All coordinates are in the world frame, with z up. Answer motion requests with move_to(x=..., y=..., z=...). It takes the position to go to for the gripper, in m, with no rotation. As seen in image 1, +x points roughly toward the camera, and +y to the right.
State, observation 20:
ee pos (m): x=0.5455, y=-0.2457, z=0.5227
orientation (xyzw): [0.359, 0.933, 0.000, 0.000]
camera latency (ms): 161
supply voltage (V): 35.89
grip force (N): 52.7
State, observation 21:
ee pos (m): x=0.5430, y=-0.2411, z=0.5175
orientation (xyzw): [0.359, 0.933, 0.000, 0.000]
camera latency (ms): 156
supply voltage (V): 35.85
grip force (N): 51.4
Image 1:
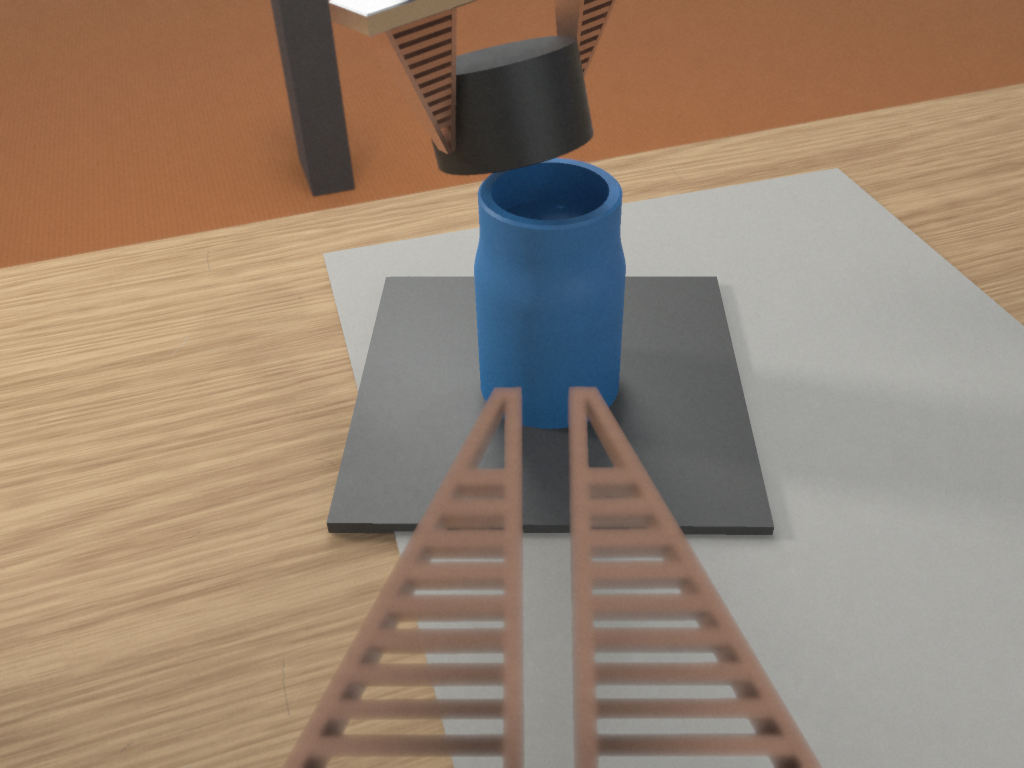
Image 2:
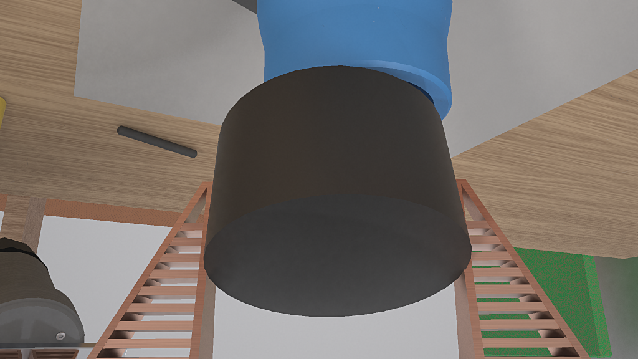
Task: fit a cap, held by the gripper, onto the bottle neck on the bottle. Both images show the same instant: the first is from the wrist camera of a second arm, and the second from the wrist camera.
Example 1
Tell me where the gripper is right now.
x=0.5430, y=-0.2411, z=0.5175
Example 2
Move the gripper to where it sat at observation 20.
move_to(x=0.5455, y=-0.2457, z=0.5227)
